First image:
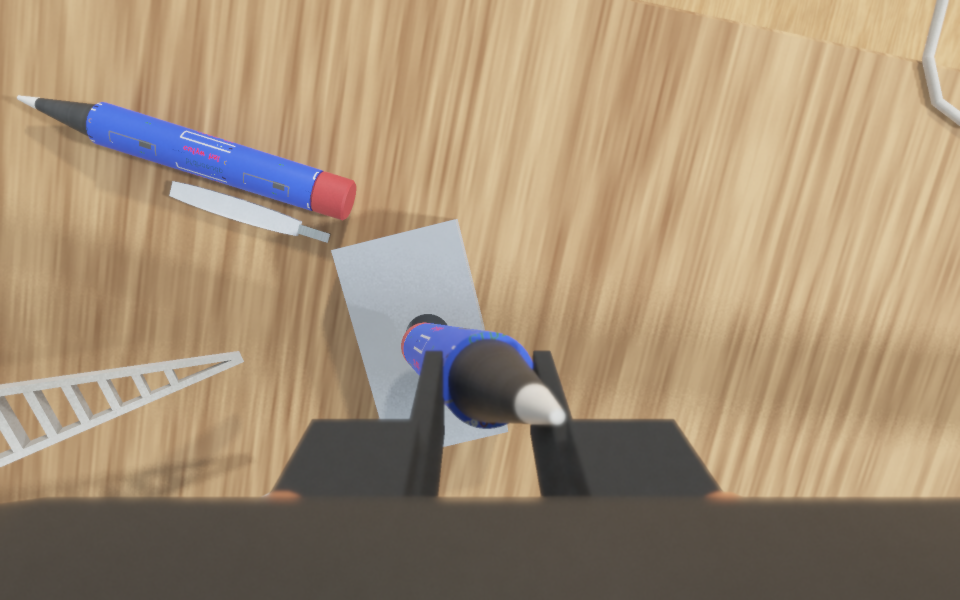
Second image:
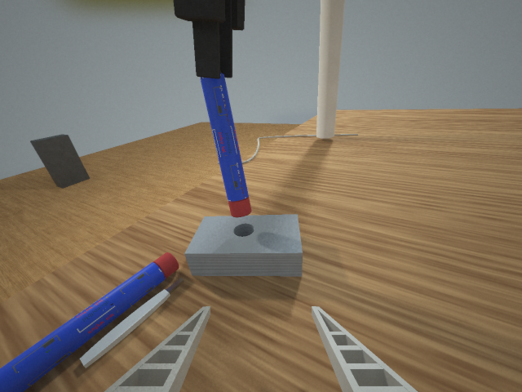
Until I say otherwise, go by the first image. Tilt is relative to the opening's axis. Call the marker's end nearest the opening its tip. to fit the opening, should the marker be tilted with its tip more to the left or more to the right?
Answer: right

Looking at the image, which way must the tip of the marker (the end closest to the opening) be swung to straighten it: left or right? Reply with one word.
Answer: right

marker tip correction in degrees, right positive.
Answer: 12

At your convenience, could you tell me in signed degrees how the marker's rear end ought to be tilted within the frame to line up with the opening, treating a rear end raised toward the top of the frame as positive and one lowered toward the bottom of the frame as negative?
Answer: -10°

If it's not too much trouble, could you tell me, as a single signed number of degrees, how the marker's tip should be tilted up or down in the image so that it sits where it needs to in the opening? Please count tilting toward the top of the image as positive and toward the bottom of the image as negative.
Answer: +10°
